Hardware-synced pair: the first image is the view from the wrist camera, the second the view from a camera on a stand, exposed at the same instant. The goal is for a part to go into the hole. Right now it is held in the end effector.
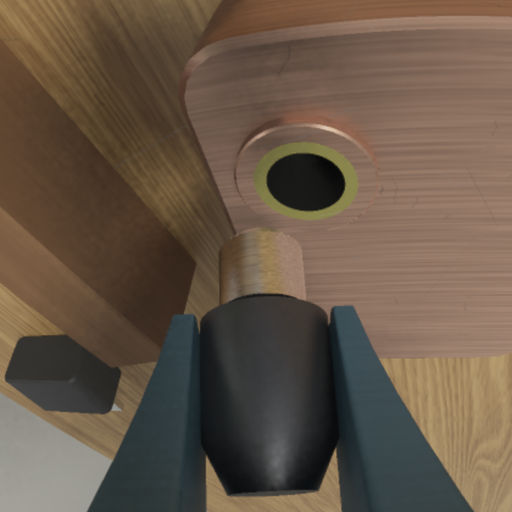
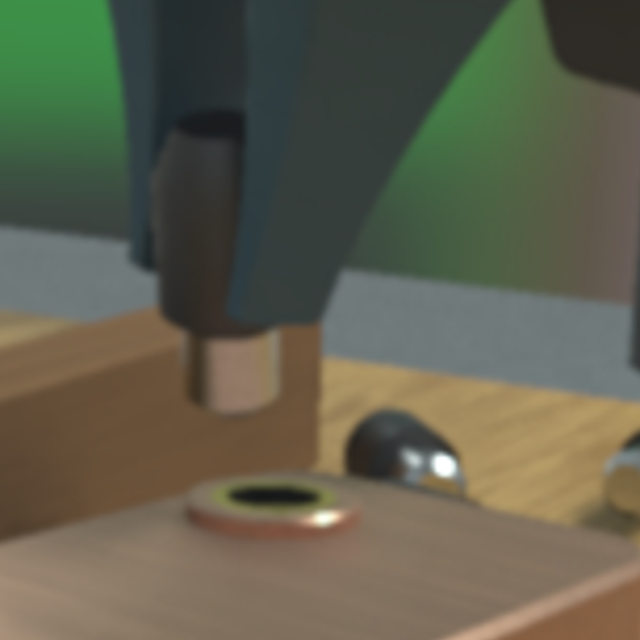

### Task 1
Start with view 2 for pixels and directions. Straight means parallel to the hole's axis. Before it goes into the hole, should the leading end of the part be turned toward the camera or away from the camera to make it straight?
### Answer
toward

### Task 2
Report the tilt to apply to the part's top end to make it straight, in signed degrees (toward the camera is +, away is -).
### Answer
-14°

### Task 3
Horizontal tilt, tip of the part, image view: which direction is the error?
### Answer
Right

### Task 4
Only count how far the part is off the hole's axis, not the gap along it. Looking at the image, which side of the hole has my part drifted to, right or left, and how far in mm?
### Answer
Left, 6.0 mm

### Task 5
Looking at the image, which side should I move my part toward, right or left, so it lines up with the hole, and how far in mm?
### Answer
Right, 6.0 mm

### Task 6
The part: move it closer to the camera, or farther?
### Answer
Closer

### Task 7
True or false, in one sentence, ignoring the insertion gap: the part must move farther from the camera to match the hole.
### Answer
False, it must not move farther from the camera.

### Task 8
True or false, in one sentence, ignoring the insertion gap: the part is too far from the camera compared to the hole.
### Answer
True, it is too far from the camera.
